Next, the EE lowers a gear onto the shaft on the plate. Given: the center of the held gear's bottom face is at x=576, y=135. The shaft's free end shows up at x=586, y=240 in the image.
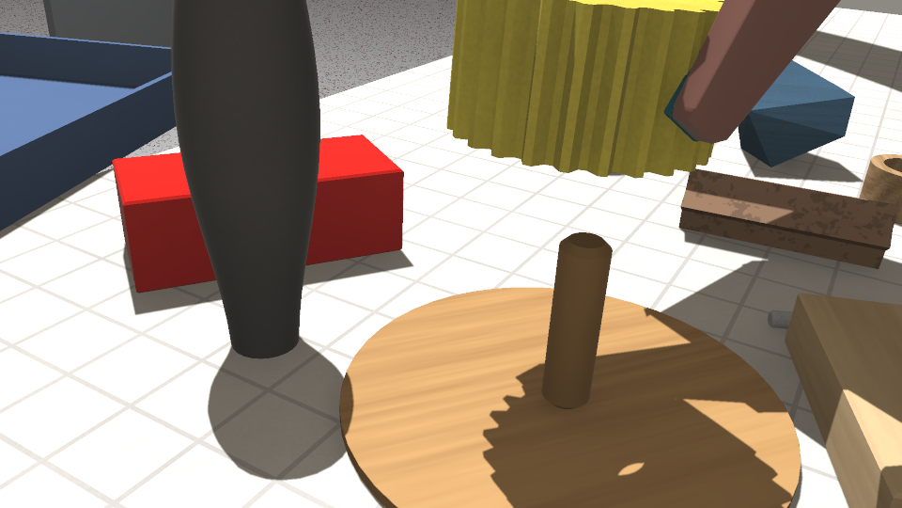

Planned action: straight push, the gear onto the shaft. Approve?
No. Tilt the gear's top 3° towards the camera, pivoting on its leading end. Move the gear 4.1 mm right and 6.0 mm towards the camera. Then push it straight on.
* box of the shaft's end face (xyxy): [568, 232, 605, 248]
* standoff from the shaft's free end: 16.5 mm
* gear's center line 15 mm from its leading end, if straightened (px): x=587, y=47
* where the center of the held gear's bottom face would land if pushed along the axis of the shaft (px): x=565, y=223
